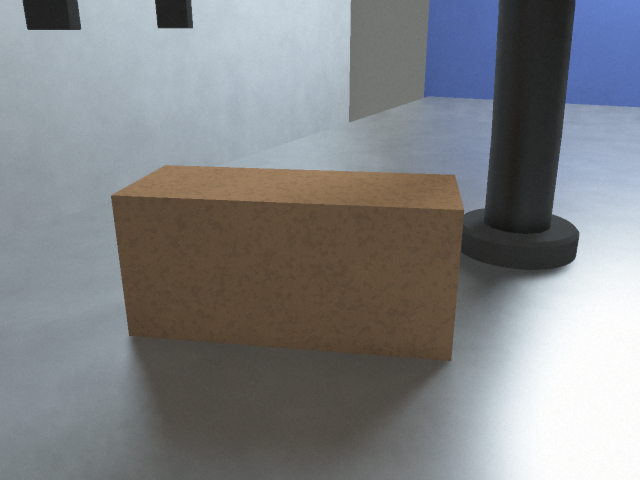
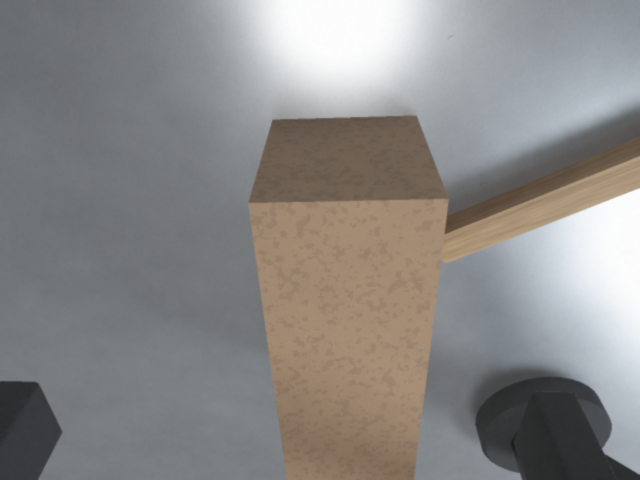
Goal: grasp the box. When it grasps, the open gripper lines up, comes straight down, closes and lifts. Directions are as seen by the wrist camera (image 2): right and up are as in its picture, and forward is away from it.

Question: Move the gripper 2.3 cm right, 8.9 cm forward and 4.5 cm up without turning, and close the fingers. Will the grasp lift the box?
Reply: Yes

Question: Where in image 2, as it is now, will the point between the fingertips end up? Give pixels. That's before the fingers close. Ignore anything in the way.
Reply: [355, 226]

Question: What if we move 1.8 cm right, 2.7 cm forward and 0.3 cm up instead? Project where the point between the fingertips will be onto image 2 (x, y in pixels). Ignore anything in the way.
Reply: [354, 370]

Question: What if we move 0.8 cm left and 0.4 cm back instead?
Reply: [248, 418]

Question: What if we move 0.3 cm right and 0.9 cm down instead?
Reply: [295, 452]
